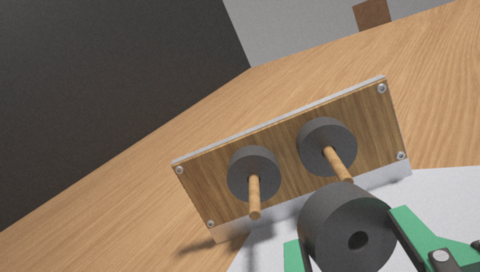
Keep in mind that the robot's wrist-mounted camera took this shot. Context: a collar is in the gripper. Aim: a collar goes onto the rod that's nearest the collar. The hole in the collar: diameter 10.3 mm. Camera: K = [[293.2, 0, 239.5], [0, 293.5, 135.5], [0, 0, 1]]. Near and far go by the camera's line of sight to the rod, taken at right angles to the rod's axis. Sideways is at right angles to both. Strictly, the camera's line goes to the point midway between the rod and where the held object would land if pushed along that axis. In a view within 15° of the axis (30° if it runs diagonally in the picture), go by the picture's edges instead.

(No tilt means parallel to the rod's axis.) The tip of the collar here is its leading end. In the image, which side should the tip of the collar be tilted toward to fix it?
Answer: Right
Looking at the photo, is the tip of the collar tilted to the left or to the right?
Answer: To the left.
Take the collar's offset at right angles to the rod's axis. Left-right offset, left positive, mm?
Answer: 15 mm
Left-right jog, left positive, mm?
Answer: -15 mm
